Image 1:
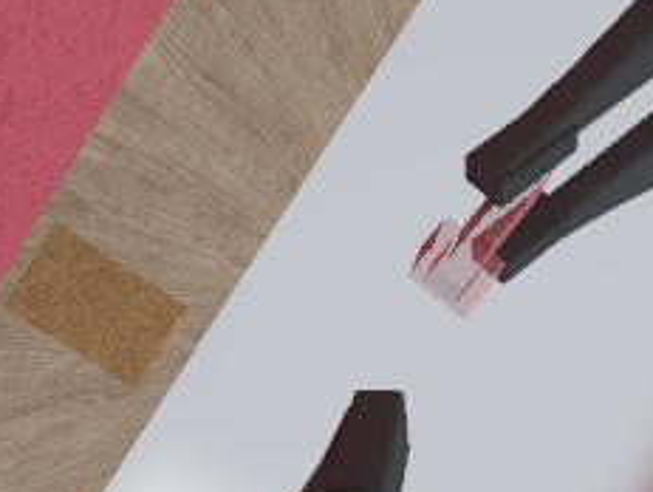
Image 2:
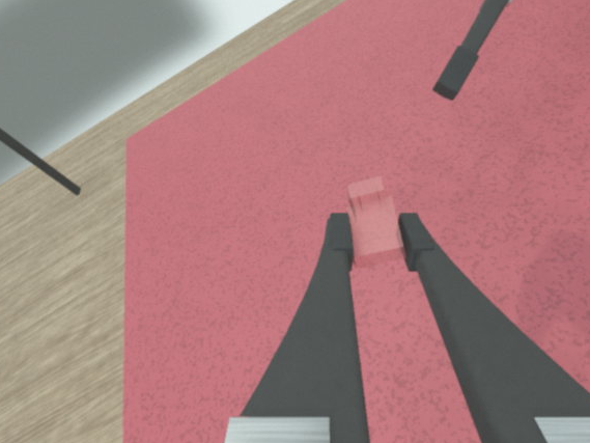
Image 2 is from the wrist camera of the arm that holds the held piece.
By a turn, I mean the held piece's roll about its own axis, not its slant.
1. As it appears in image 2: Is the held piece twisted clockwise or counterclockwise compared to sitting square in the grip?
Counterclockwise
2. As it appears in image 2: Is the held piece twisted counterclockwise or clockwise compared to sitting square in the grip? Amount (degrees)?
Counterclockwise, 20°
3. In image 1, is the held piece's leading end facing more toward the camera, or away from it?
Toward
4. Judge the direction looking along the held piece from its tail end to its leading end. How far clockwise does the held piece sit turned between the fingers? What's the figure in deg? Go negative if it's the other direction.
-20
